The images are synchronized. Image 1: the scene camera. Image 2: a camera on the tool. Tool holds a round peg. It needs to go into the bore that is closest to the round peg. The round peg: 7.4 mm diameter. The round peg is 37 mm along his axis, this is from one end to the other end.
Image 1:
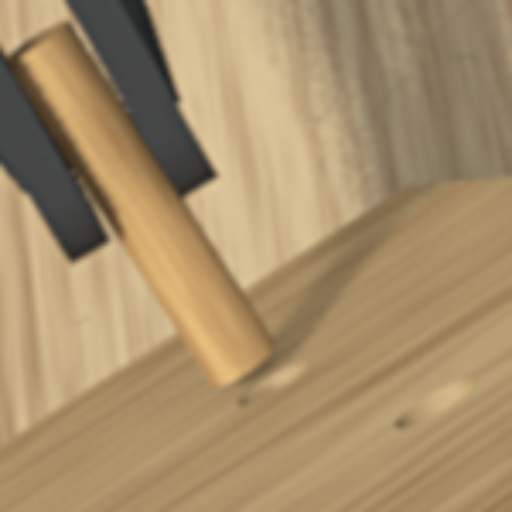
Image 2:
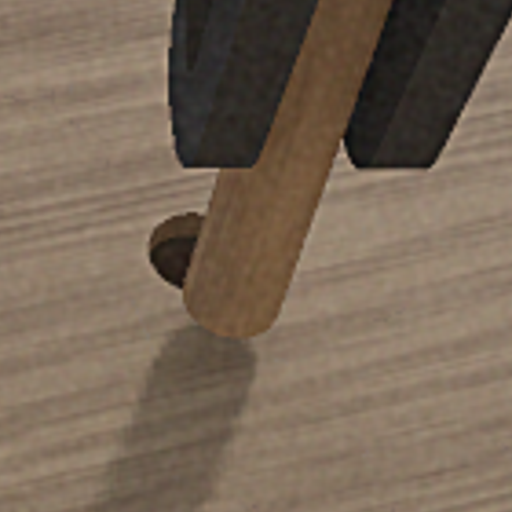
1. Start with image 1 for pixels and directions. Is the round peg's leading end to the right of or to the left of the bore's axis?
left

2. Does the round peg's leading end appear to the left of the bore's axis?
yes

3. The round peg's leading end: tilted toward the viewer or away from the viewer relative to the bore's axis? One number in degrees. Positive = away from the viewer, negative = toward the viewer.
5

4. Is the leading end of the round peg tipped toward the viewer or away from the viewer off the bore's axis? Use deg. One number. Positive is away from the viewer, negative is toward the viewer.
5

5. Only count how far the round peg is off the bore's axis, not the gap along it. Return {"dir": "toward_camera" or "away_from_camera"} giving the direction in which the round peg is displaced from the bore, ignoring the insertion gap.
{"dir": "away_from_camera"}

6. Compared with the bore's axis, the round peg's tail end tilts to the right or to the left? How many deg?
left, 3°
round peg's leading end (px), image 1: (243, 363)
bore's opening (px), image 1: (272, 383)
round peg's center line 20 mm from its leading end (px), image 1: (133, 192)
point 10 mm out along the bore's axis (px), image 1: (221, 292)
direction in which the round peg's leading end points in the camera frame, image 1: [0.52, 0.85, 0.13]
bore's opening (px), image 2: (197, 252)
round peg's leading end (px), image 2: (230, 299)
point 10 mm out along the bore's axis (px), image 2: (219, 174)
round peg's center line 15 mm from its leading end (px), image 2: (276, 165)
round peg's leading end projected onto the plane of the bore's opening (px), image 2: (226, 315)
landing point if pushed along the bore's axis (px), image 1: (254, 381)

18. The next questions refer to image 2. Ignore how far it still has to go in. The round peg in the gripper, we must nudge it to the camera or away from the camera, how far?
Away from the camera, 4.9 mm.

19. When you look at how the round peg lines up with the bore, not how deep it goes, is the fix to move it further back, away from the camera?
Yes

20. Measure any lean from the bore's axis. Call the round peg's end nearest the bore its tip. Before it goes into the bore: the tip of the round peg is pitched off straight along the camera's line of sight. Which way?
Toward the lens

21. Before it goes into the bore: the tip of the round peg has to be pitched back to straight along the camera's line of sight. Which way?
Away from the lens
